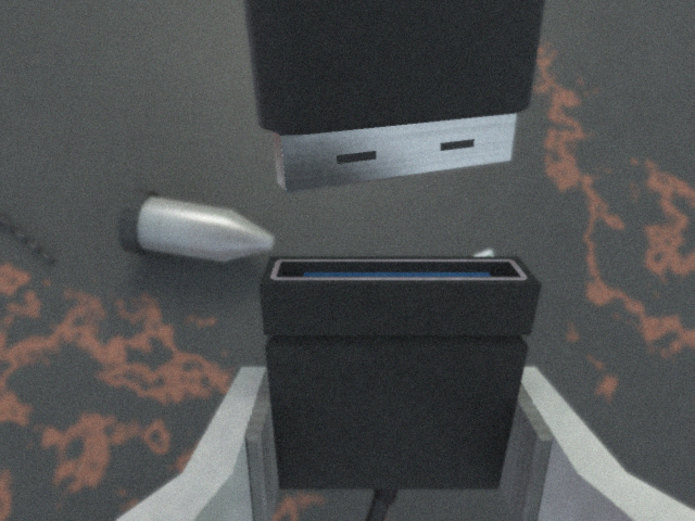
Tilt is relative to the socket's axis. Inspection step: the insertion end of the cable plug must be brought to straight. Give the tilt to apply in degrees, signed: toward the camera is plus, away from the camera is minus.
2°

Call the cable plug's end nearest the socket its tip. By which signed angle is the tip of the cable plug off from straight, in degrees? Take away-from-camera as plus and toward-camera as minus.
+2°

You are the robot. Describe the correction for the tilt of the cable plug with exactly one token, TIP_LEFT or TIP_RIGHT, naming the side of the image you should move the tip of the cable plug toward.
TIP_LEFT

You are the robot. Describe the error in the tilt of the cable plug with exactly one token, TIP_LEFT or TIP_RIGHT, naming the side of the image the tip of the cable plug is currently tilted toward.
TIP_RIGHT

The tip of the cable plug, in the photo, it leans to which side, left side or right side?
right

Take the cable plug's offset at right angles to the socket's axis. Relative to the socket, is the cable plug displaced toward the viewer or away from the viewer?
Away from the viewer

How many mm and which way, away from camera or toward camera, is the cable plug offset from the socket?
3.6 mm away from the camera.

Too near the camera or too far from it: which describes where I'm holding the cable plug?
Too far from it.
